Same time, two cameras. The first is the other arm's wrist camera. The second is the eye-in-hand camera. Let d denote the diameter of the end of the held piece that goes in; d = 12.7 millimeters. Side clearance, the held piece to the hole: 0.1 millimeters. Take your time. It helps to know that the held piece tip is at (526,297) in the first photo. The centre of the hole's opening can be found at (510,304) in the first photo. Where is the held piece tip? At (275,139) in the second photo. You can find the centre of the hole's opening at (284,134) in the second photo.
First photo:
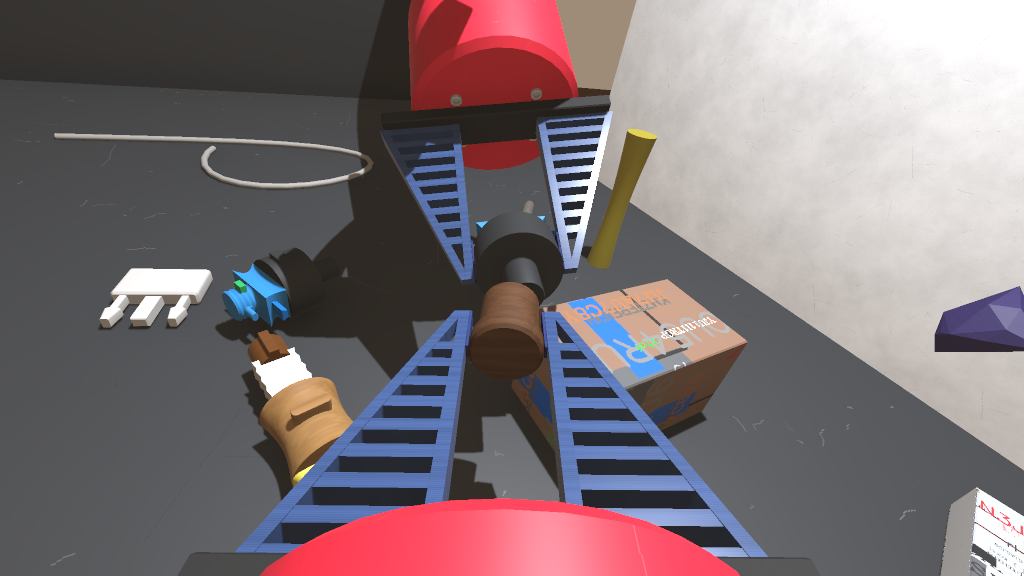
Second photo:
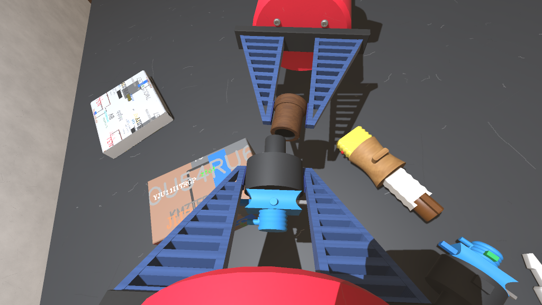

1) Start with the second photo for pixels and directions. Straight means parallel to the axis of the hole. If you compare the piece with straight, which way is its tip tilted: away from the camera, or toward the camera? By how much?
Away from the camera, 2 degrees
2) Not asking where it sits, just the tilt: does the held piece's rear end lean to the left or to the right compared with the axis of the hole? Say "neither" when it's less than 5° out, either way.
Right
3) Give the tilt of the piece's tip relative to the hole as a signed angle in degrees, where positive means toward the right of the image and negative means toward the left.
-10°
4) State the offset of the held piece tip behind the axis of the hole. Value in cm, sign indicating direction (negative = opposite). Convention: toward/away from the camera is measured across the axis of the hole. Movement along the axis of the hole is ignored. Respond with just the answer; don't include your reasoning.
0.05
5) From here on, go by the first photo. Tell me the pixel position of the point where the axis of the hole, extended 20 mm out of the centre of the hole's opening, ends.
(514,272)
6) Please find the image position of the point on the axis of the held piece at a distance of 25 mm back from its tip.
(517,260)
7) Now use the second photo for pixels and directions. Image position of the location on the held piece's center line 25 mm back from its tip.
(274,178)
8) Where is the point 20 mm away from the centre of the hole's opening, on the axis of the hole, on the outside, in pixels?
(278,164)
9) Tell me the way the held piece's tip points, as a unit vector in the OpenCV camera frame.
[0.04, -0.91, 0.42]
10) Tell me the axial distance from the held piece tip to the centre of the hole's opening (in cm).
0.44
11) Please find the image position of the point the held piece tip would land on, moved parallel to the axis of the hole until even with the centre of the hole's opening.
(276,133)
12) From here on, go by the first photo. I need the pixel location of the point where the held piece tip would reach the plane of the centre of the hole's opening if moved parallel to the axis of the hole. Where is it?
(525,305)
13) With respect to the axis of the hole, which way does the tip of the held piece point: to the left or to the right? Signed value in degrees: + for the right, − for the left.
10
